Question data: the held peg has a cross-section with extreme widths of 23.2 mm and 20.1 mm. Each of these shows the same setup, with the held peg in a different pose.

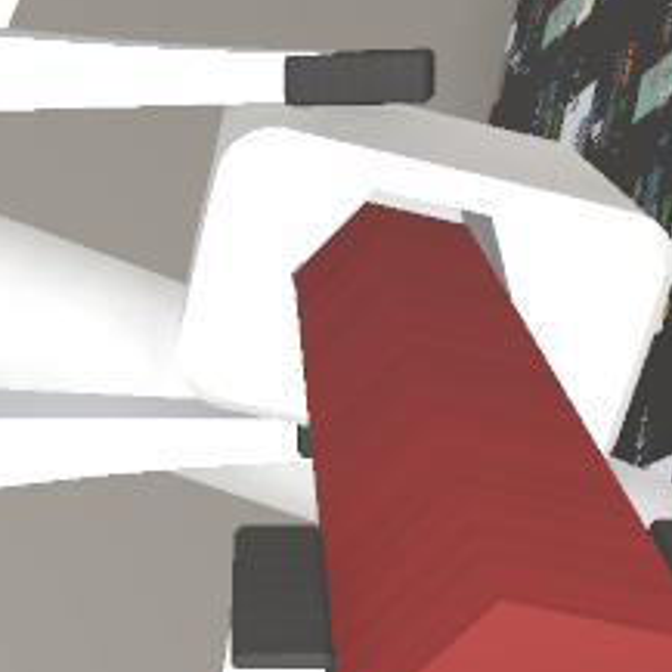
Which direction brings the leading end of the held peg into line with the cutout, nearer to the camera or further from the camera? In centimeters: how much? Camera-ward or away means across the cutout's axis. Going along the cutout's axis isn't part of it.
Further, 0.09 cm

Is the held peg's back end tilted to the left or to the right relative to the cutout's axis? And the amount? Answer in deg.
0°

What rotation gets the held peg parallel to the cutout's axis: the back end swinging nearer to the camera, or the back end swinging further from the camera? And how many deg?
0°

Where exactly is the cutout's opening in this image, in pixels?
(405, 300)

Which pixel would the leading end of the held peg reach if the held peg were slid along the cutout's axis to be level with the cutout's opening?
(392, 297)

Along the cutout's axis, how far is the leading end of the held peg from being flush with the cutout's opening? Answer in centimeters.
0.02 cm

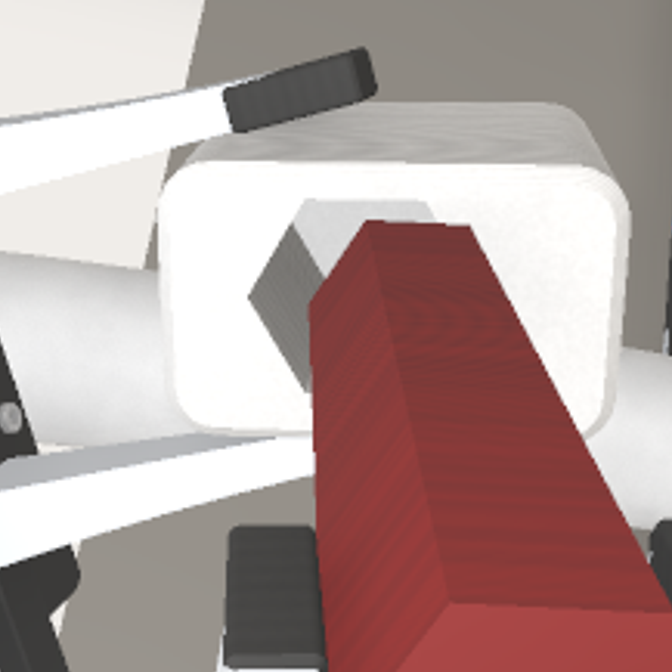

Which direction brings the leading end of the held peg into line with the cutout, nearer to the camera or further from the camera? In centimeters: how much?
0.00 cm

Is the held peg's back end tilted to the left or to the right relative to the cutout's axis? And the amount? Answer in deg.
Right, 6°

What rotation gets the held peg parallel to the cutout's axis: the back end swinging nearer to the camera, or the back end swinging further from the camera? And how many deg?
Further, 2°

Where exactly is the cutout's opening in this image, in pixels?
(363, 299)

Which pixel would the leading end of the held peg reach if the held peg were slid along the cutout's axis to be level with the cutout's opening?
(410, 305)

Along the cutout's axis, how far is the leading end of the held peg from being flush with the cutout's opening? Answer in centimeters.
0.13 cm

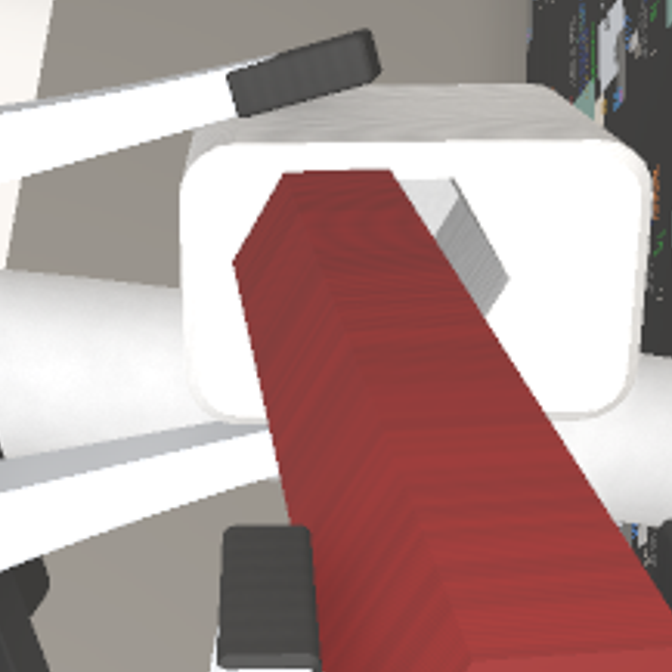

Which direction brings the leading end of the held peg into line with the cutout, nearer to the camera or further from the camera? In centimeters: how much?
Further, 0.50 cm

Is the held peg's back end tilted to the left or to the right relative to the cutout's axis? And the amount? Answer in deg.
Right, 4°

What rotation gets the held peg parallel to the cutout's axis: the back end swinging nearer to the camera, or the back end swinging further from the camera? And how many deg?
Nearer, 6°

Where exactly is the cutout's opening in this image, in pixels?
(392, 280)

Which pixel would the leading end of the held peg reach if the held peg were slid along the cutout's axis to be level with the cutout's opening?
(334, 252)

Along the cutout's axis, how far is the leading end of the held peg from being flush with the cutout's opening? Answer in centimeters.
0.21 cm

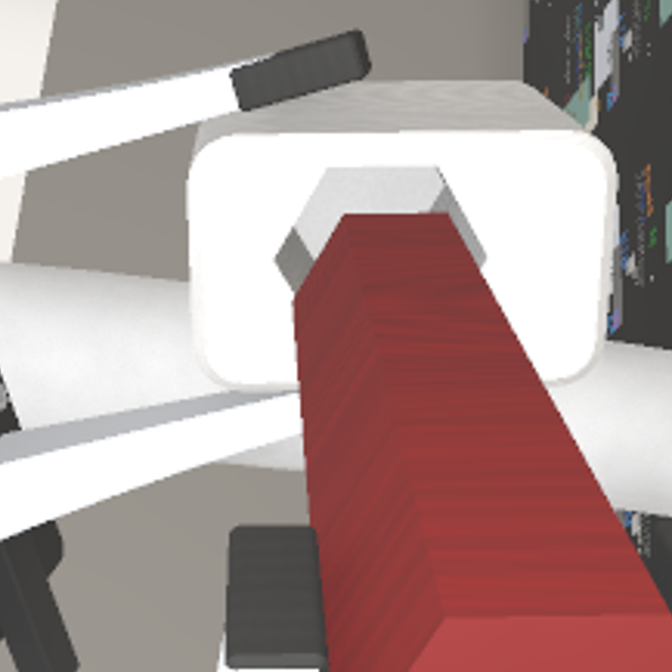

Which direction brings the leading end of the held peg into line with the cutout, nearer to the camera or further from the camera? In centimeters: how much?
0.00 cm

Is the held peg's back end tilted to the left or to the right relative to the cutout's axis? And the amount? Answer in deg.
0°

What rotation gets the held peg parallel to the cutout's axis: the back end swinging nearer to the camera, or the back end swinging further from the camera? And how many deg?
0°

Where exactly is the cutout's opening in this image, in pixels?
(380, 258)

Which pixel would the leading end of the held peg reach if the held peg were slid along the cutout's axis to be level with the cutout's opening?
(380, 258)

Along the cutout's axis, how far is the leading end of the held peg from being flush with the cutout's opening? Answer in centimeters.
1.78 cm

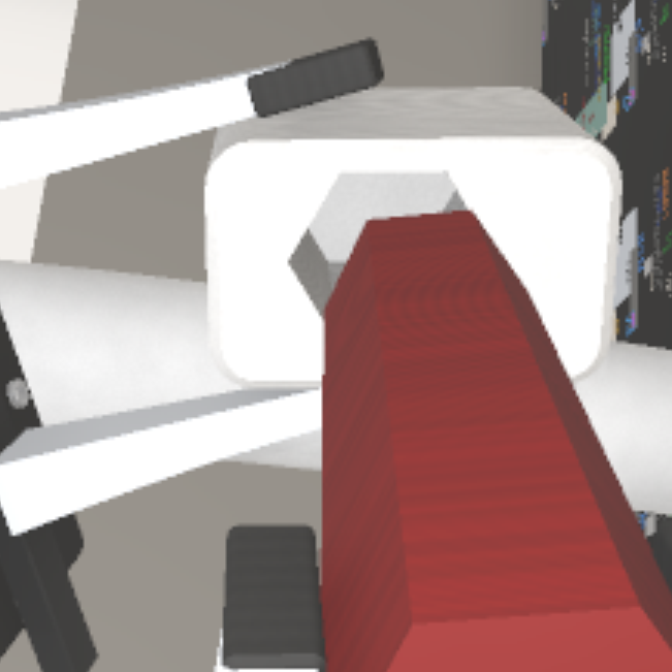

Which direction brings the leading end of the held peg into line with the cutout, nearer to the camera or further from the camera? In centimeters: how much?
Further, 0.09 cm

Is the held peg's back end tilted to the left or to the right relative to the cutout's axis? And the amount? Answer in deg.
Left, 2°

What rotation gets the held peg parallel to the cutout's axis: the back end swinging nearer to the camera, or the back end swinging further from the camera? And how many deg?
Further, 1°

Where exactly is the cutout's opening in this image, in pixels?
(391, 261)

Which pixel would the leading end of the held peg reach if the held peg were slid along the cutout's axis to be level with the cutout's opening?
(407, 248)

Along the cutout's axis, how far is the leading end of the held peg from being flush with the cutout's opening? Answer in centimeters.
2.31 cm

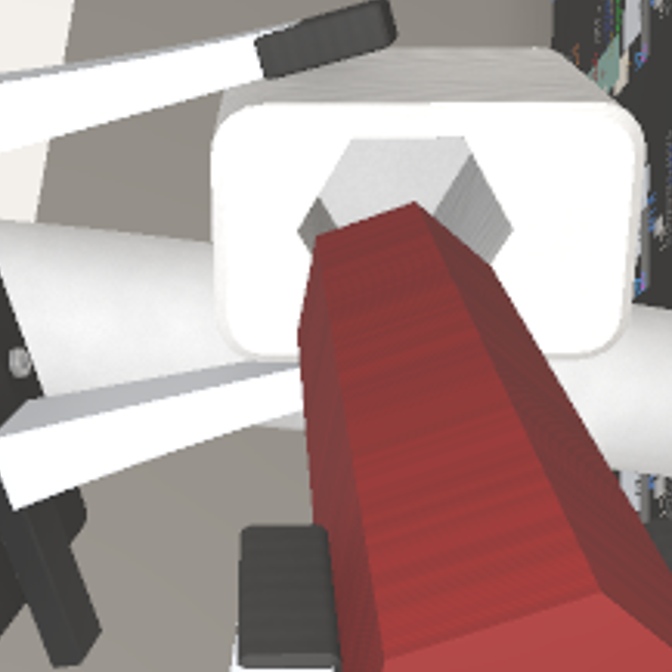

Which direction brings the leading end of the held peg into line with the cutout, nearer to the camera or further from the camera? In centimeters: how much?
Nearer, 0.22 cm

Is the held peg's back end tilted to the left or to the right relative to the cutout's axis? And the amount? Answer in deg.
Right, 2°

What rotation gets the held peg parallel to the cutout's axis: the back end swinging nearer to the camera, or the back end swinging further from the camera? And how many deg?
Further, 1°

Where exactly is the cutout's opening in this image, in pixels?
(405, 230)

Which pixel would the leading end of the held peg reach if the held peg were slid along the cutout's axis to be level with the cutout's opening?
(382, 254)

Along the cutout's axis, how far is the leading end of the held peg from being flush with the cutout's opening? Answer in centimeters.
1.80 cm

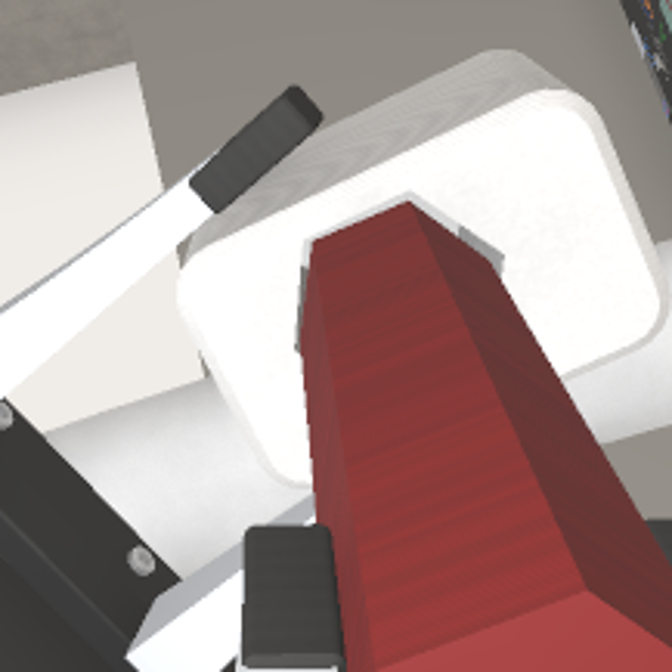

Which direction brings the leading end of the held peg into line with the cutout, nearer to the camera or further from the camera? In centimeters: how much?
Further, 0.20 cm

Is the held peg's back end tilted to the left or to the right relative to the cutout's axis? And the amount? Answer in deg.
Right, 2°

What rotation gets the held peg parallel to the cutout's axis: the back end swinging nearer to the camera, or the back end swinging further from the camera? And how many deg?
Nearer, 1°

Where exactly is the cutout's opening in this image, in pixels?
(398, 303)

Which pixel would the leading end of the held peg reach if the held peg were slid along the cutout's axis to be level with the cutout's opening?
(391, 288)

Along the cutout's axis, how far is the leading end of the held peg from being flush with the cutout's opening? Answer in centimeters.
0.50 cm

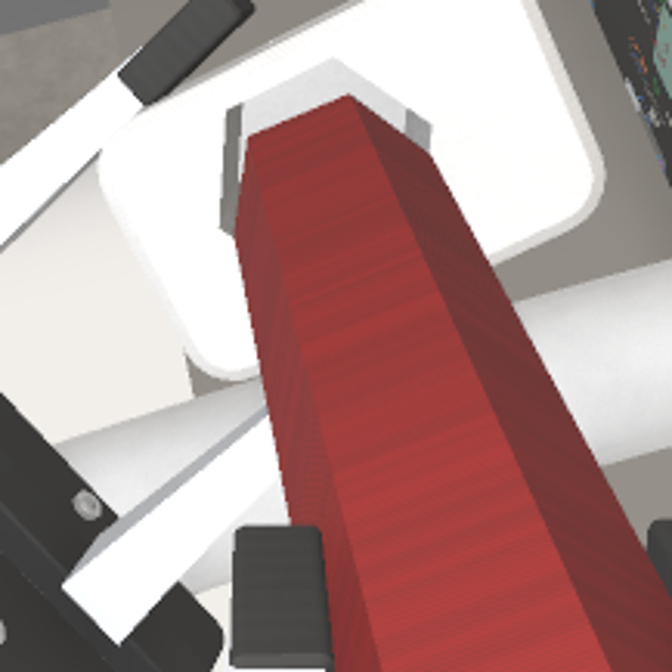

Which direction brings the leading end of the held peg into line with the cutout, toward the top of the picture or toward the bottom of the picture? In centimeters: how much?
Up, 0.10 cm

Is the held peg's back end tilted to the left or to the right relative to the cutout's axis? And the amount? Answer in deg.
Right, 8°

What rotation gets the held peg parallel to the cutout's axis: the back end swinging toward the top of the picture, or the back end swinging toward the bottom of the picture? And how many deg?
Up, 15°

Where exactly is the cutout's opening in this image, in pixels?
(324, 177)

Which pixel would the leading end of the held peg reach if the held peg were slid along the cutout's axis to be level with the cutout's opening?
(330, 185)

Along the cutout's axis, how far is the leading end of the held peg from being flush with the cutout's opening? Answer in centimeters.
Hard to tell when looking along the axis: roughly 0.00 to 1.30 cm. A side view would help.
